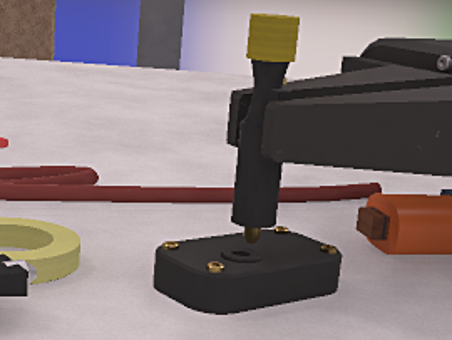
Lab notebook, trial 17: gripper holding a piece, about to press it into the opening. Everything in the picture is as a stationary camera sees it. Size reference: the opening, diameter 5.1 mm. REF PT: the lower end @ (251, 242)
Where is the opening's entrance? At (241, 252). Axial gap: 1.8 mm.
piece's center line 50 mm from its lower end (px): (270, 57)
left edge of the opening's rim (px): (232, 251)
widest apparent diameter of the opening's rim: 19 px
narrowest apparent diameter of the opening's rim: 5 px
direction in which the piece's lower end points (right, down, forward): [-0.07, 0.95, 0.31]
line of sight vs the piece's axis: 73.8 degrees
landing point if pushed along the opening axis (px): (250, 248)

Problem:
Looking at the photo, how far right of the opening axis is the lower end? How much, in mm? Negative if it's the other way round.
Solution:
+2.3

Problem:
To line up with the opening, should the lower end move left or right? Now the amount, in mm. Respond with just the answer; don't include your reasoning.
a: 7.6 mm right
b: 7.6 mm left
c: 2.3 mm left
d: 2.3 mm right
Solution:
c

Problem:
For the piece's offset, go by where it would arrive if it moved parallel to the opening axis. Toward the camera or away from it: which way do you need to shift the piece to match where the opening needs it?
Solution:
Toward

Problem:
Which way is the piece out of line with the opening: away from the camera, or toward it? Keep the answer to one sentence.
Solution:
It is out of line away from the camera.
